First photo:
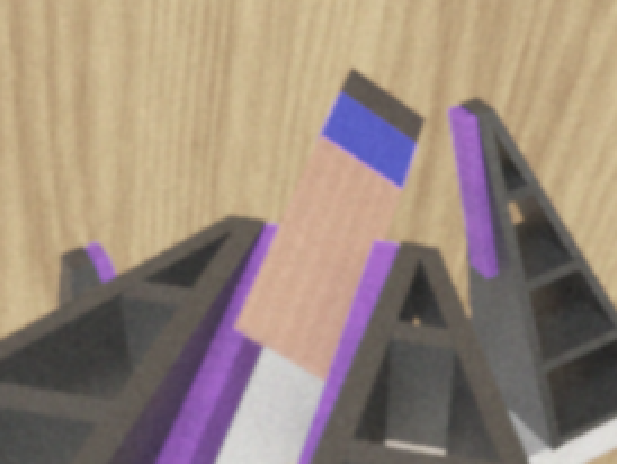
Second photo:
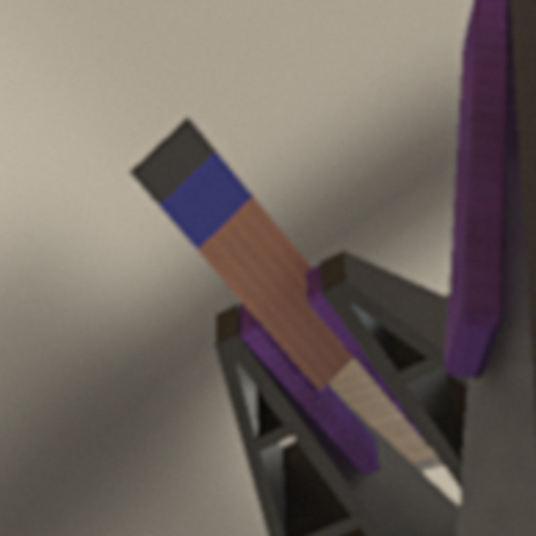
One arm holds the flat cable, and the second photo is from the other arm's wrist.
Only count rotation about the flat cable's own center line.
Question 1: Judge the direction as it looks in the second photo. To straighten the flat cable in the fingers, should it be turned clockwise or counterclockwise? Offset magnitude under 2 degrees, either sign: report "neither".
clockwise
